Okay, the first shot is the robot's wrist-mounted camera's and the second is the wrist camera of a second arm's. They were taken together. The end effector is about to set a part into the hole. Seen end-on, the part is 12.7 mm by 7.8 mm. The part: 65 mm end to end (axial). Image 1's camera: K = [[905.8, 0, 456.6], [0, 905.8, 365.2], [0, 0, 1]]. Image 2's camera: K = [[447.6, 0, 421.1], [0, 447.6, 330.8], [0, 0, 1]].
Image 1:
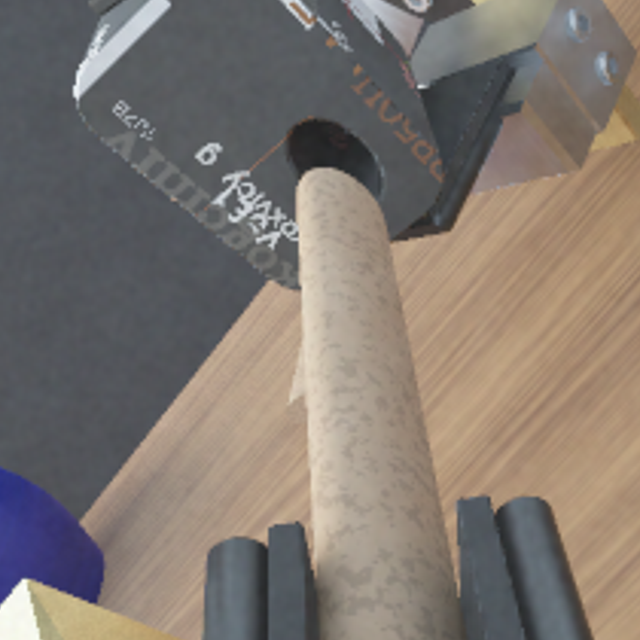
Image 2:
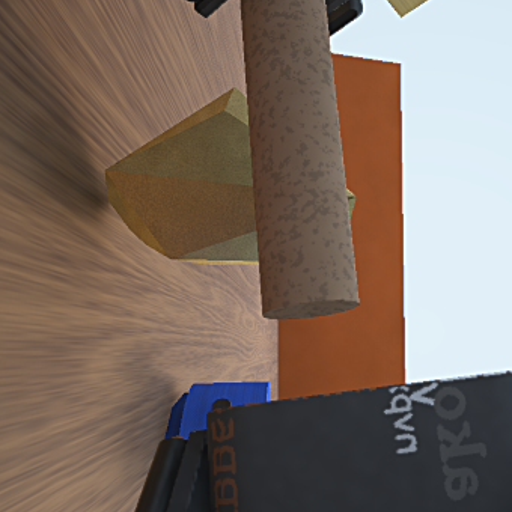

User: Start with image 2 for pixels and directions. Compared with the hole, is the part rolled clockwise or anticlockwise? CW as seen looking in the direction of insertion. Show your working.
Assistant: Across its tip, its midline runs from (264, 317) to (358, 303)
Matched to the hole, that would run from (261, 315) to (359, 305)
So it's rolled about 11° clockwise
So: Clockwise
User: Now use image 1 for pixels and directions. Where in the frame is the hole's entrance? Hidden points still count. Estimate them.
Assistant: (336, 167)
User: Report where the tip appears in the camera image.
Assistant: (342, 217)
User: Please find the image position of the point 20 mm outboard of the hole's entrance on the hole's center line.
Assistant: (348, 260)
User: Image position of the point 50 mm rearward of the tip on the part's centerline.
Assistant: (393, 615)
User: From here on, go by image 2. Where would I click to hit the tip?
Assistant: (311, 310)
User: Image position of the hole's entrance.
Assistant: (319, 400)
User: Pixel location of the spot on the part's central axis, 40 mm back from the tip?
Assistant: (286, 46)
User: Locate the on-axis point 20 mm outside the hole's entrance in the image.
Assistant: (305, 250)
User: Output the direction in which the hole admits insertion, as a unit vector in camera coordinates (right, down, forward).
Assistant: [0.13, 0.97, -0.18]
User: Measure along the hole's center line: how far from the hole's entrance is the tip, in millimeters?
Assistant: 11.7 mm
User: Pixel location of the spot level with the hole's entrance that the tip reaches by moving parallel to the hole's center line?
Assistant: (319, 400)
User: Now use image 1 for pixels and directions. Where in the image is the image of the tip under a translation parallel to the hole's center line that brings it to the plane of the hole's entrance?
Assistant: (336, 167)
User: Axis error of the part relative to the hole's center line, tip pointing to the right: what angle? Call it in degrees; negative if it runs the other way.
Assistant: 0
